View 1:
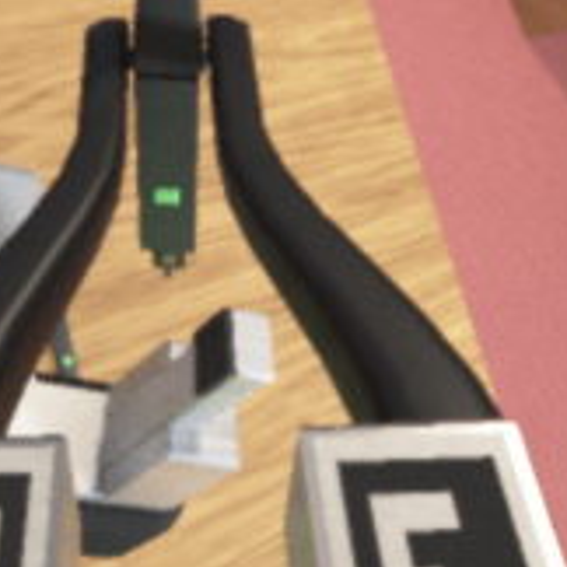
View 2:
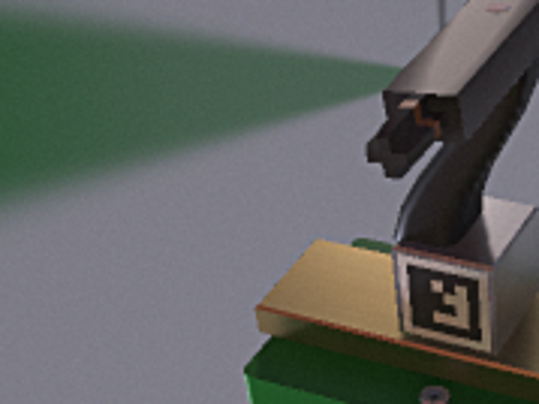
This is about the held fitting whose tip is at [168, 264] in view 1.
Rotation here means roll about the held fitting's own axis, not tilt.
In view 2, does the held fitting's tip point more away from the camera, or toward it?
Toward
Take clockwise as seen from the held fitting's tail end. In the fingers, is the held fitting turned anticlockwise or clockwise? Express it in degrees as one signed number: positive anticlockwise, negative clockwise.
-6
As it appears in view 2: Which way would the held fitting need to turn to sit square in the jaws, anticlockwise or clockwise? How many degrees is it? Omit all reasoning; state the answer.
Clockwise, 6°
